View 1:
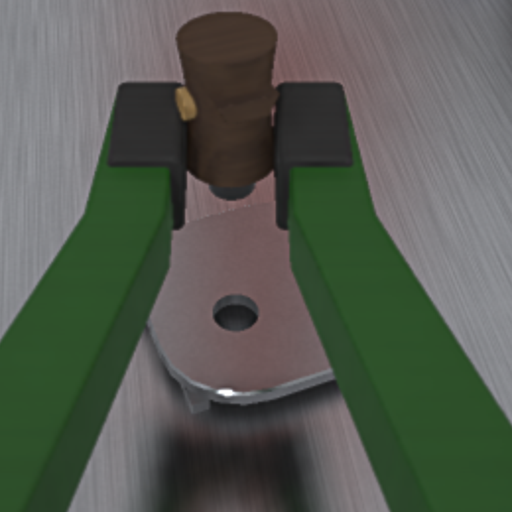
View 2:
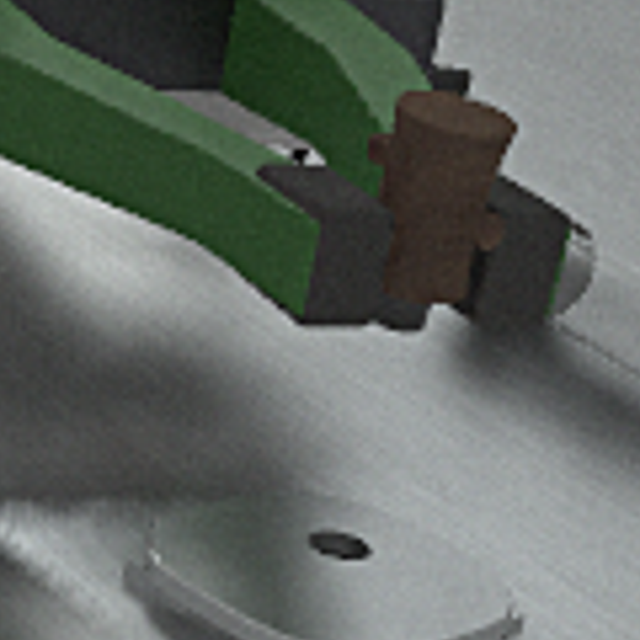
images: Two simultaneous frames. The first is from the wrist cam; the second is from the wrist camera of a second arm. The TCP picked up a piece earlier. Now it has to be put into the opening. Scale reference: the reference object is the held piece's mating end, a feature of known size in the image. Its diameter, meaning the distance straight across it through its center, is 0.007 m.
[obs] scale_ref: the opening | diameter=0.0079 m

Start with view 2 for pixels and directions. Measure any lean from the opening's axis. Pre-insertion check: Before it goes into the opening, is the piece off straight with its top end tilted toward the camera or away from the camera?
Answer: Its top end is tilted 4° toward the camera.
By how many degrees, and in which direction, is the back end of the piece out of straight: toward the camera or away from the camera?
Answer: 4°, toward the camera
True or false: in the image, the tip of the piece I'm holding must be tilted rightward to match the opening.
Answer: True
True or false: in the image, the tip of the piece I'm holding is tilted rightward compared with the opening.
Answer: False
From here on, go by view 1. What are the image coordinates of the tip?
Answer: [232, 186]
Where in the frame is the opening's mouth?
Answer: [235, 312]
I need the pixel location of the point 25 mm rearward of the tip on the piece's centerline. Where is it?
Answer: [226, 40]
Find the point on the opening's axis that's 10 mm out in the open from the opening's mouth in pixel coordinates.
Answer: [235, 273]
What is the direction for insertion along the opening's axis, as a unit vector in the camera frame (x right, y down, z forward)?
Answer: [0.00, 0.74, 0.67]
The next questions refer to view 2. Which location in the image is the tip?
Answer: [394, 320]
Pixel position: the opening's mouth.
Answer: [339, 545]
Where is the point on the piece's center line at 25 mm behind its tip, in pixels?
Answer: [455, 118]
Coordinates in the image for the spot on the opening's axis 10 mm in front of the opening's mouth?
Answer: [355, 470]
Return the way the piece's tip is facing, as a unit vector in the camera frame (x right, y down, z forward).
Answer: [-0.17, 0.87, 0.47]
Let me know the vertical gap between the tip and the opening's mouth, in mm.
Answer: 29.3 mm
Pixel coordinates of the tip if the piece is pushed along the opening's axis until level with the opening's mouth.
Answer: [345, 547]
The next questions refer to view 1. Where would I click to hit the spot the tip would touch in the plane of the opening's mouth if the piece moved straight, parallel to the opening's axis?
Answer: [232, 310]
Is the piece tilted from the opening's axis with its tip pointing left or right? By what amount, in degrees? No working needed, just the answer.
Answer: right, 1 deg
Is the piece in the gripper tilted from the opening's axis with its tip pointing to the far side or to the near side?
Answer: near side
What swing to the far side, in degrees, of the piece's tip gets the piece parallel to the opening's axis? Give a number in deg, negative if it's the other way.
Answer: 5
